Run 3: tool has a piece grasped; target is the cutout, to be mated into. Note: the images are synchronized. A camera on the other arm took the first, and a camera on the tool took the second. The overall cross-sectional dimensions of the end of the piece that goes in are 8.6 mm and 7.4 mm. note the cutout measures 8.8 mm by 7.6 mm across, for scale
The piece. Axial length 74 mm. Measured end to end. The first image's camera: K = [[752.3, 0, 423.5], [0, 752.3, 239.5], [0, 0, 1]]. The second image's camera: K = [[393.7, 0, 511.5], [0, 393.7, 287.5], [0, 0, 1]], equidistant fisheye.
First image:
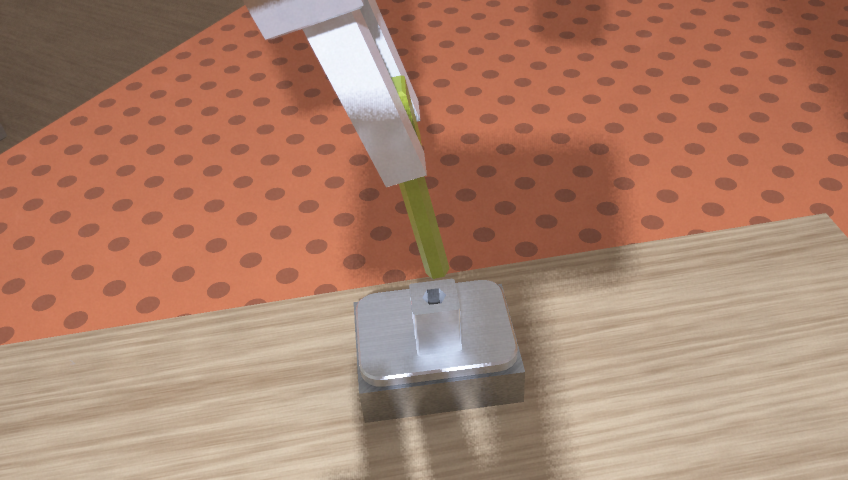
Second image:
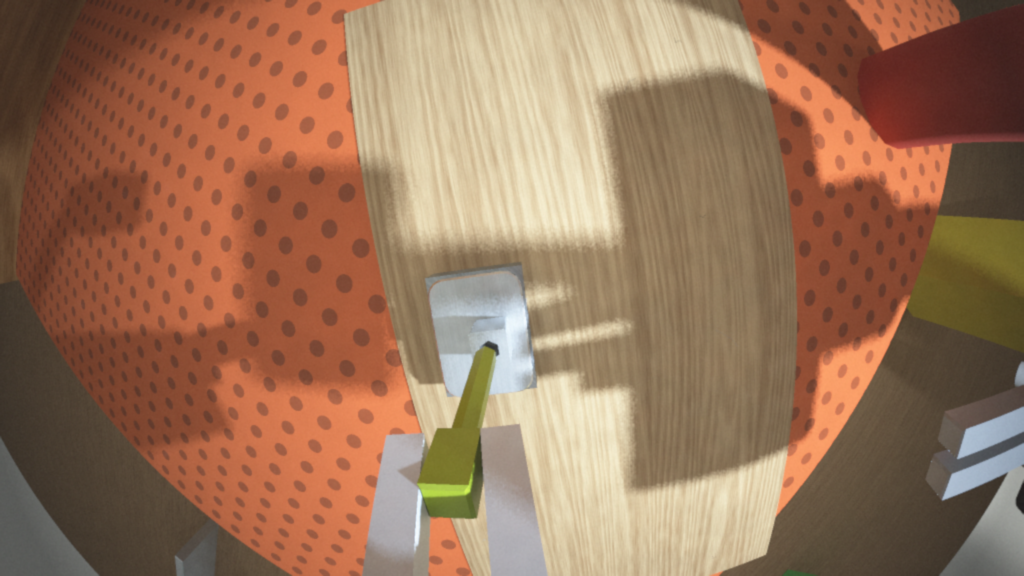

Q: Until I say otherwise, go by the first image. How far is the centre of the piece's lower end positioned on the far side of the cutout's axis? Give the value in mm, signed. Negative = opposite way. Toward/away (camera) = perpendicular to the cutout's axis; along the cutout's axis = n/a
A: 0
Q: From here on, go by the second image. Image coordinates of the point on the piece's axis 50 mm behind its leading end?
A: (463, 440)
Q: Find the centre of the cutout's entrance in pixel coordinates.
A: (489, 350)
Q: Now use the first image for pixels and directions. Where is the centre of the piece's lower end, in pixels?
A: (437, 270)
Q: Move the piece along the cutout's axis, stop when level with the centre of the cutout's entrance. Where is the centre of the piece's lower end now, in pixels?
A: (439, 295)
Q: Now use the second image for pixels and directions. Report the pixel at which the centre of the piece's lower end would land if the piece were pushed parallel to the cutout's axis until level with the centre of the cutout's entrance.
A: (488, 346)
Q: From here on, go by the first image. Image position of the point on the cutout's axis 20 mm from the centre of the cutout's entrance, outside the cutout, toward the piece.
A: (431, 256)
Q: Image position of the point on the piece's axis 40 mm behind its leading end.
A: (411, 180)
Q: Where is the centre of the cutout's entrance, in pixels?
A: (434, 296)
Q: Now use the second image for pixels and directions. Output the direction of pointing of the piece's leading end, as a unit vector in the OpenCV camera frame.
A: [0.07, -0.31, 0.95]
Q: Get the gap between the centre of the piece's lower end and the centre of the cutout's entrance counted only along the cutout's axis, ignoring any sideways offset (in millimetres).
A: 13 mm
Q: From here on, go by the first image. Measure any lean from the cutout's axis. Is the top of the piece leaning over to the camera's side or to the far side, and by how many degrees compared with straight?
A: To the far side, 3 degrees.
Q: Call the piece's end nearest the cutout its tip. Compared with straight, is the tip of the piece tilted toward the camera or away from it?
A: The tip is tilted 3° toward the camera.
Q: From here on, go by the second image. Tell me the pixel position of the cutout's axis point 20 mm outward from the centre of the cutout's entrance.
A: (485, 367)
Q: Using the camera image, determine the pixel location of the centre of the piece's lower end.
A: (486, 356)
